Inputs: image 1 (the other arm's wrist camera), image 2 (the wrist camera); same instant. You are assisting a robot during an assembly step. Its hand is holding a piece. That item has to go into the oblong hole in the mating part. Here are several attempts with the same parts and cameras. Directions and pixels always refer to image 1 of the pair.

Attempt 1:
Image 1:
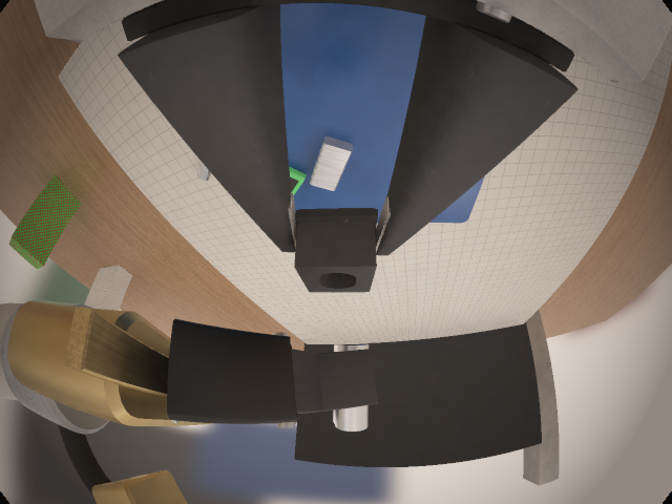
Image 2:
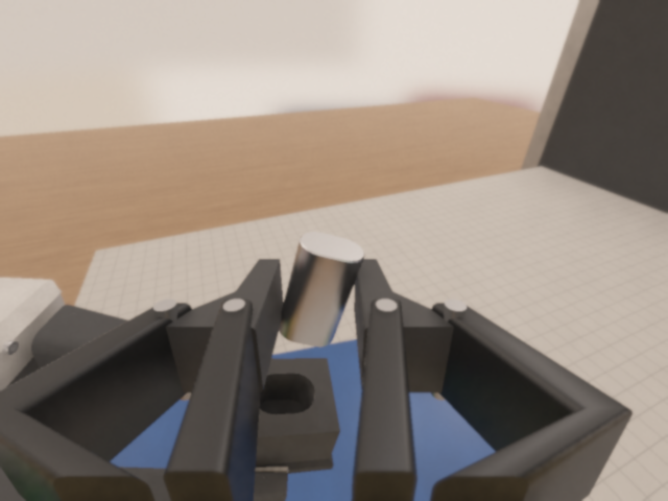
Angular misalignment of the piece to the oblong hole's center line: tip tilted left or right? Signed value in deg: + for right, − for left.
0.0

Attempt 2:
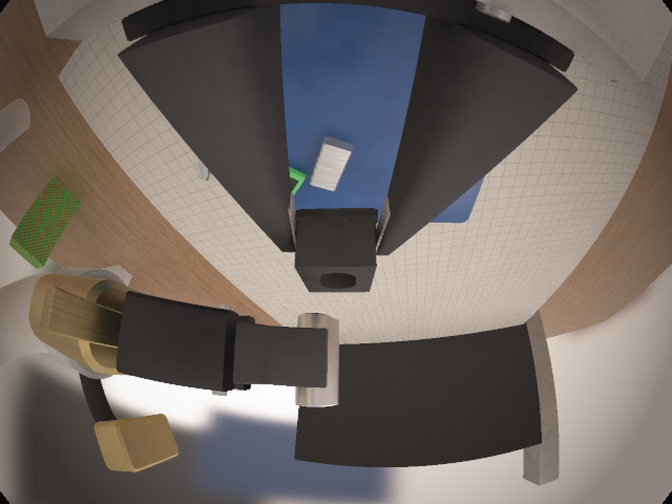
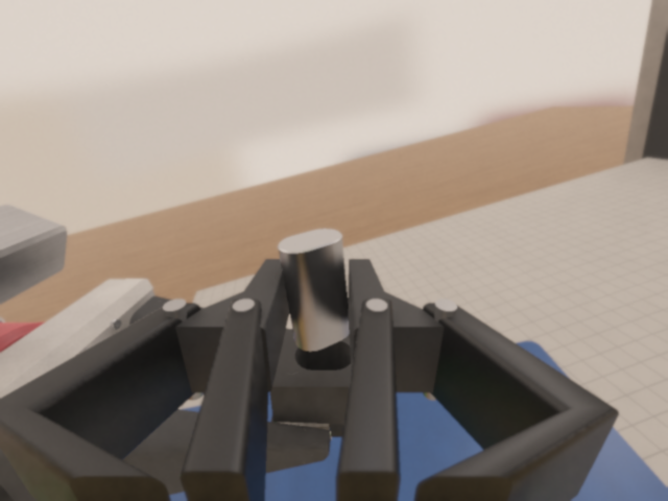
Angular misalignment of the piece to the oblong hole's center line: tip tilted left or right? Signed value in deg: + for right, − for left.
-0.2

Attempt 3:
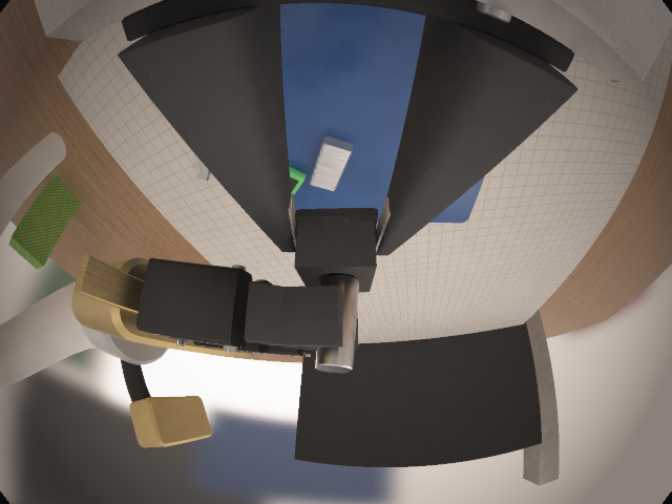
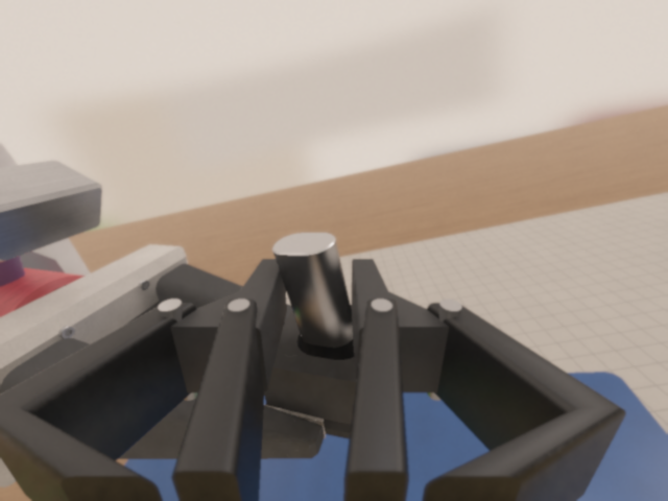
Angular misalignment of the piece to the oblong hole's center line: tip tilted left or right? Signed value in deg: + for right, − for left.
5.1
